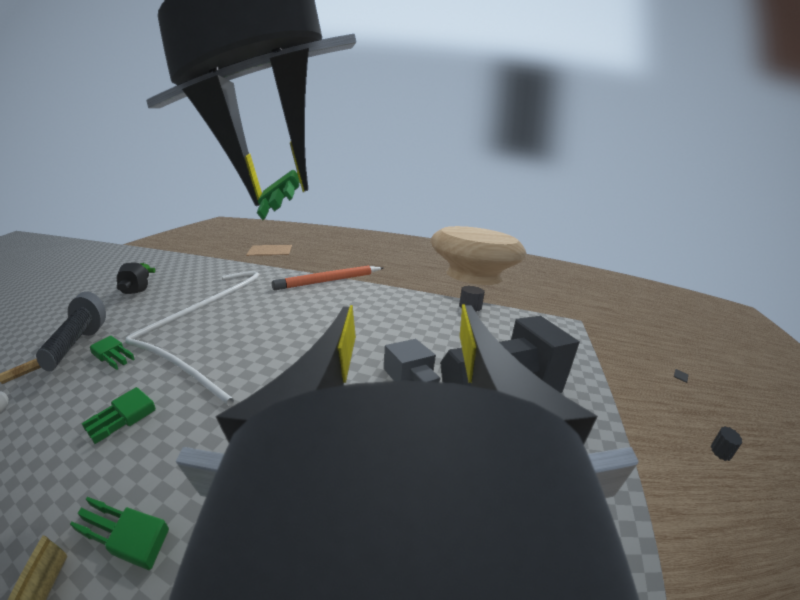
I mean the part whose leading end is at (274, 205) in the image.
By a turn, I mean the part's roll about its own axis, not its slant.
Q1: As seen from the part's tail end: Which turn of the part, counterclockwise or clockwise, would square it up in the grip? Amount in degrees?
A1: counterclockwise, 20°
